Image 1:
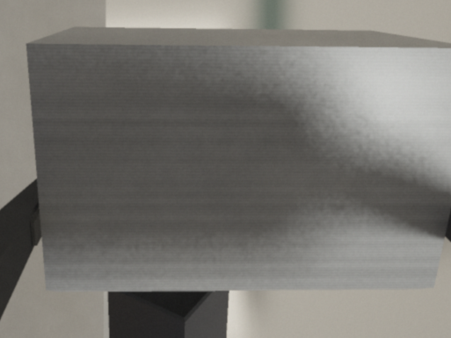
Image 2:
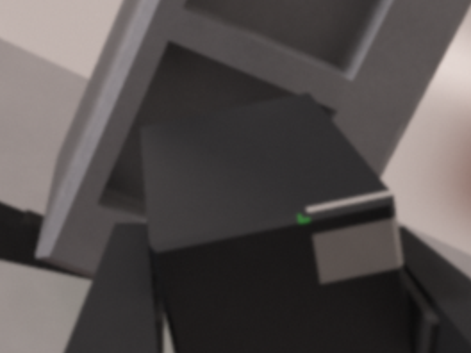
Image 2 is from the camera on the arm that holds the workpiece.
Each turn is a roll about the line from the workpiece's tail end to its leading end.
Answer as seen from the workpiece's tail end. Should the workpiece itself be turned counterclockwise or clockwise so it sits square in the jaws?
clockwise
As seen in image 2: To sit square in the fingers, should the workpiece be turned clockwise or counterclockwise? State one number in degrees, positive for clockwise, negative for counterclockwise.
+13
